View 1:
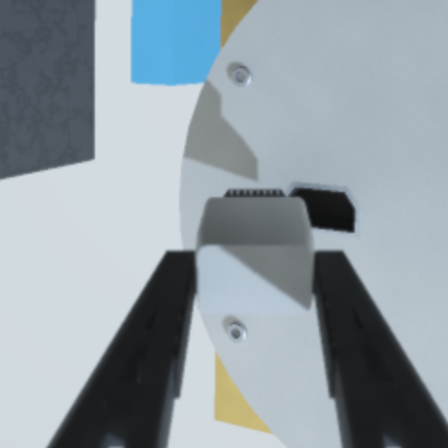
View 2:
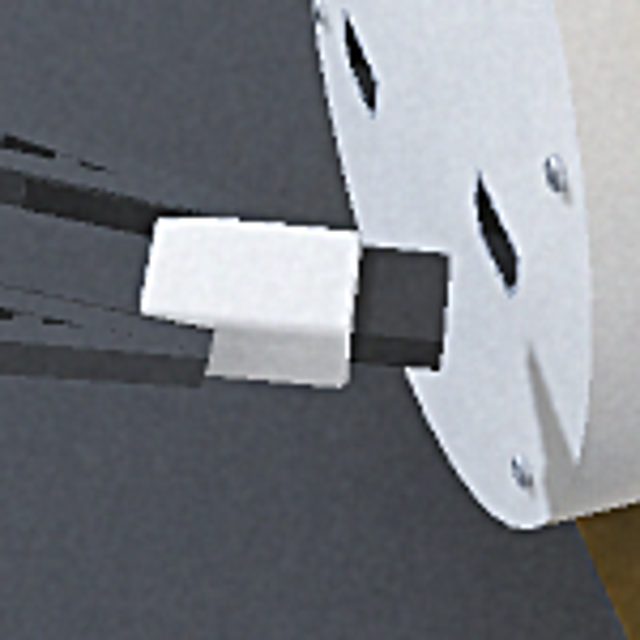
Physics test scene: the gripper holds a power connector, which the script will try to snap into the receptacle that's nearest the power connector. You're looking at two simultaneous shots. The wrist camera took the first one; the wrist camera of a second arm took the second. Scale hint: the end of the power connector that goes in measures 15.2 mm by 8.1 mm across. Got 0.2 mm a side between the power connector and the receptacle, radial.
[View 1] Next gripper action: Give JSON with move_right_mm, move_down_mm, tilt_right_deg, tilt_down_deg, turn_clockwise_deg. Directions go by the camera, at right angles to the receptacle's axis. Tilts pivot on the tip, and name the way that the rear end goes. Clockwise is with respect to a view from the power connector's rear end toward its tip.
{"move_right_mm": 10.3, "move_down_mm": 1.5, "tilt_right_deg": -22, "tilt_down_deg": -2, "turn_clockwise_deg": 1}
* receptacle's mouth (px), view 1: [319, 209]
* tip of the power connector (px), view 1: [254, 208]
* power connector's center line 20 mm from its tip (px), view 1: [254, 241]
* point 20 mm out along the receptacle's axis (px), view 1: [287, 233]
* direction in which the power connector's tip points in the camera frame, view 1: [0.00, -0.09, 1.00]
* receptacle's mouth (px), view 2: [496, 238]
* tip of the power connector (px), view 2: [445, 318]
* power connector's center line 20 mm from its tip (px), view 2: [287, 303]
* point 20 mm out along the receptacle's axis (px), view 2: [349, 269]
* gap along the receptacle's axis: 10 mm
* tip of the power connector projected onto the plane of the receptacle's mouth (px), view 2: [522, 301]
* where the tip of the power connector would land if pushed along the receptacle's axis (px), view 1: [272, 198]
